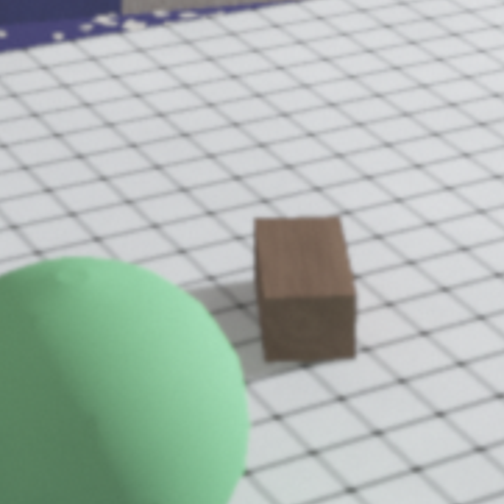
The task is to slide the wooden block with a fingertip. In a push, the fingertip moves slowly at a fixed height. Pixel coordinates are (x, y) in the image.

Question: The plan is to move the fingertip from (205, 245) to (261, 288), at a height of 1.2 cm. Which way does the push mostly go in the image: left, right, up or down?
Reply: right

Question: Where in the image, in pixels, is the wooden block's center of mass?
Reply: (303, 286)

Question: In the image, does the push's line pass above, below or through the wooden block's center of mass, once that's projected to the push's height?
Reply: Below it

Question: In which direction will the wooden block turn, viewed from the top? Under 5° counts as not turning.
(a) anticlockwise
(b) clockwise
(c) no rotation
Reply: a
